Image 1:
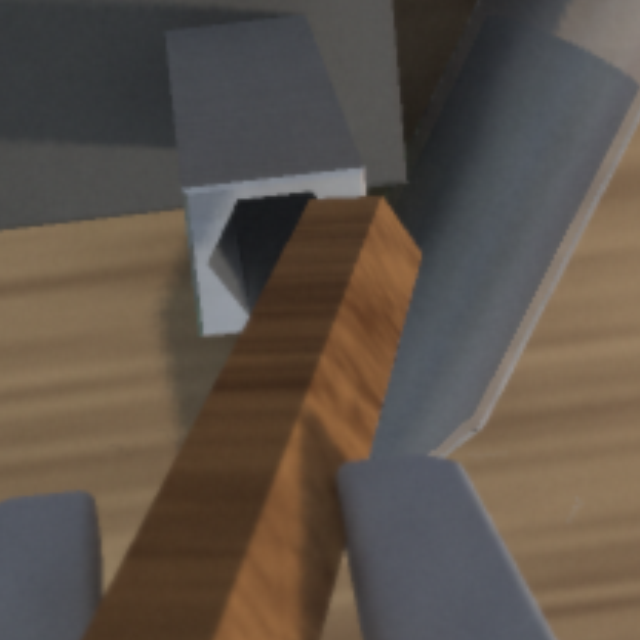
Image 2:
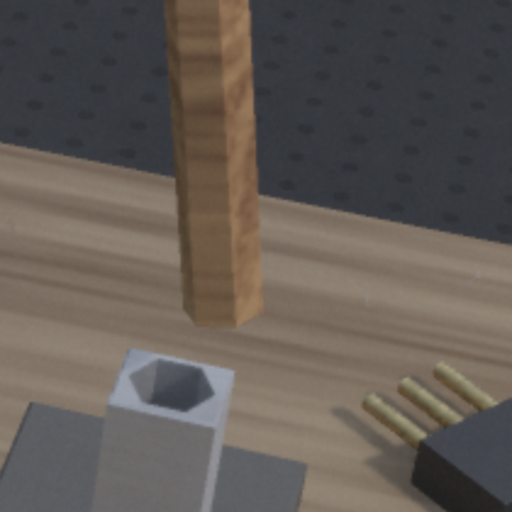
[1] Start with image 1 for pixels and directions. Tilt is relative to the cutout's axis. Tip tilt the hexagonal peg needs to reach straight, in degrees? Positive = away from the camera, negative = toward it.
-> -9°

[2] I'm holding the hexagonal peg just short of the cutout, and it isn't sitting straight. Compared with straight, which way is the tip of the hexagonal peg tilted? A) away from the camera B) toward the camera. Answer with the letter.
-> A

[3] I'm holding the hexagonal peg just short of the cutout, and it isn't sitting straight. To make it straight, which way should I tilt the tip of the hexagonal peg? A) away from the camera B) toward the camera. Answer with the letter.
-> B

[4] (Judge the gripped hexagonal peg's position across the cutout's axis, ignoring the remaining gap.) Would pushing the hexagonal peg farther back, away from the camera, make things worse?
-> No

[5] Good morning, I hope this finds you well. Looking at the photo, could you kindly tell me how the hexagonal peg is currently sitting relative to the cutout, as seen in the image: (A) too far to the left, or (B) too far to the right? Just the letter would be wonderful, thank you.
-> B

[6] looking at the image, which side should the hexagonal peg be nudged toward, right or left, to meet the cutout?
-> left

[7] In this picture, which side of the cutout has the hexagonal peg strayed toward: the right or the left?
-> It has strayed toward the right.

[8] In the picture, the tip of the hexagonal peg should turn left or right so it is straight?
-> left

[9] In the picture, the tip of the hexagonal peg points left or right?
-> right
